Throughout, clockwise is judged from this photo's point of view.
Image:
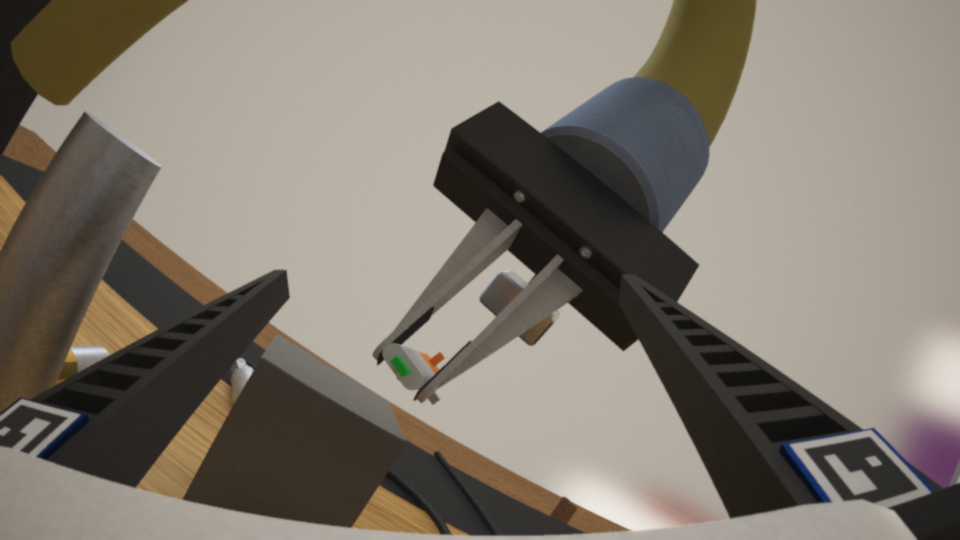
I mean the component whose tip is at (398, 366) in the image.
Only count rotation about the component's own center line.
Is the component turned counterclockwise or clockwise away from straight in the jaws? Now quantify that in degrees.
10° clockwise

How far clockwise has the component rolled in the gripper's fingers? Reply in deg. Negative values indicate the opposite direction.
10
